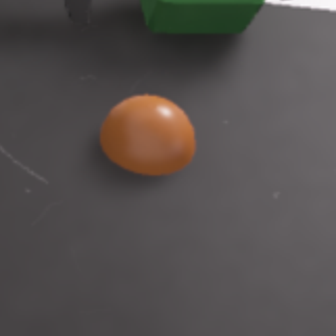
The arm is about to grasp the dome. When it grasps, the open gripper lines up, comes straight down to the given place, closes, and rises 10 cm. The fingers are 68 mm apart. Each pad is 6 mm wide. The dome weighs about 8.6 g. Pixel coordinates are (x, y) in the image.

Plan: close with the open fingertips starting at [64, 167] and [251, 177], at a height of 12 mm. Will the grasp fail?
Yes
